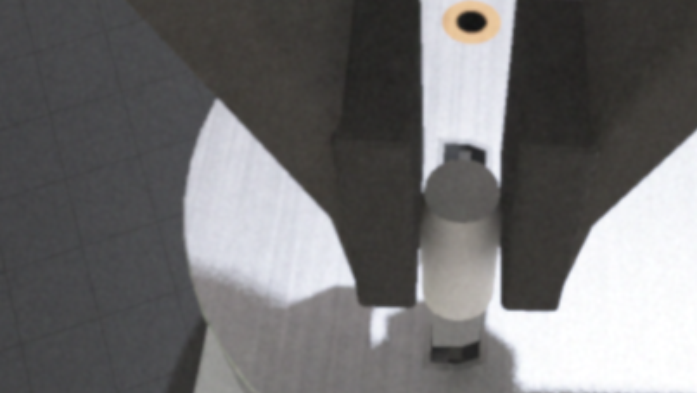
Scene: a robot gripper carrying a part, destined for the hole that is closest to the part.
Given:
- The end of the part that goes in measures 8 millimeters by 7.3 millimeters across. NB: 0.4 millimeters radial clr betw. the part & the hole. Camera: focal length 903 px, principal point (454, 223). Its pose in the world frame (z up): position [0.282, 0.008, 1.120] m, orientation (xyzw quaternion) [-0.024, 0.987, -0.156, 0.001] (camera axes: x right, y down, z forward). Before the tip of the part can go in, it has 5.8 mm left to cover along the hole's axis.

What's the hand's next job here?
It's lined up and straight, so guide it straight in.
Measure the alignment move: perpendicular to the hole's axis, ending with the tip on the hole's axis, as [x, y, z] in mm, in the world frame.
[0.0, 0.0, 0.0]
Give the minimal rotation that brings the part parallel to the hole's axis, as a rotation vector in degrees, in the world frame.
[0, 0, 0]
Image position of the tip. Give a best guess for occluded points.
(456, 323)
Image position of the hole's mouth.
(455, 339)
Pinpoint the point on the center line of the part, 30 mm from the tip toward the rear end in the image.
(460, 225)
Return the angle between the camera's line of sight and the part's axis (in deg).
25°
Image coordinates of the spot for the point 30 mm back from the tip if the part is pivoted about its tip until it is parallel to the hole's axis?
(460, 225)
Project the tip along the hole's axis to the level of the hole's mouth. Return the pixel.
(455, 339)
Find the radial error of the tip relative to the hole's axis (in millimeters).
0.0 mm
